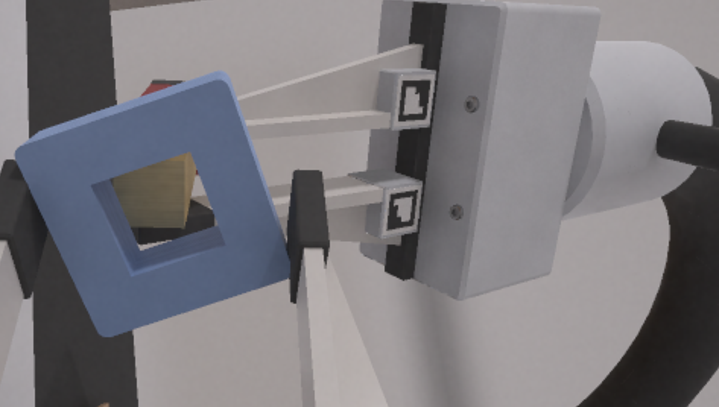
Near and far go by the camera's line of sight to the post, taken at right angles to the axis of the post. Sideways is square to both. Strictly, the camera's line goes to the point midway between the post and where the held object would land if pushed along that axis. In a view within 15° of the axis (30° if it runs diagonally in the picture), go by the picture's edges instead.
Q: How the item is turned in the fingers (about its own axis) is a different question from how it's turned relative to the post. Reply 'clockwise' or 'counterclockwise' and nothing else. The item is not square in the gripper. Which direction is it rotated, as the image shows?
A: counterclockwise
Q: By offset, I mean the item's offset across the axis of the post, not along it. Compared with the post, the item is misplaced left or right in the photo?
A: Right
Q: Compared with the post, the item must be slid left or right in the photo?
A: Left
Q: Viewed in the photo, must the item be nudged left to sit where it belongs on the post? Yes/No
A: Yes
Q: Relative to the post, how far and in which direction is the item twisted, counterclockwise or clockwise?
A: It's twisted 21° counterclockwise.
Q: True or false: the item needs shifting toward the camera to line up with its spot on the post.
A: False
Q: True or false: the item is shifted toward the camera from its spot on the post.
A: True
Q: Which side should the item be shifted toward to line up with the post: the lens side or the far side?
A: the far side
